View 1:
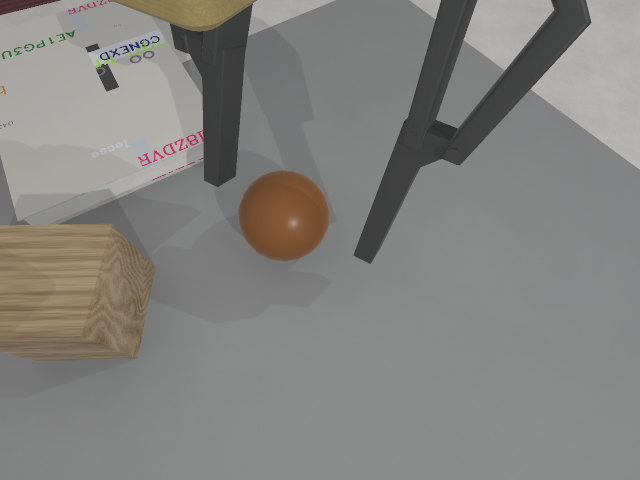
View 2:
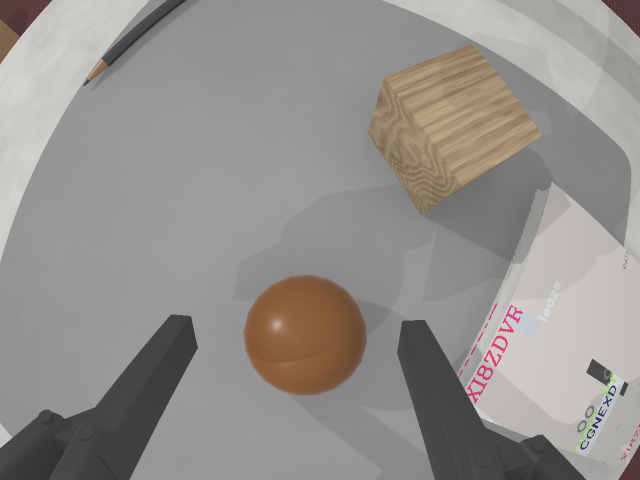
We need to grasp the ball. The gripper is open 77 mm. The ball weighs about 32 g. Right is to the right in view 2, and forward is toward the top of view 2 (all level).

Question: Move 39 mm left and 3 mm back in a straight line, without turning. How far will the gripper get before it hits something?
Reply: About 13 mm
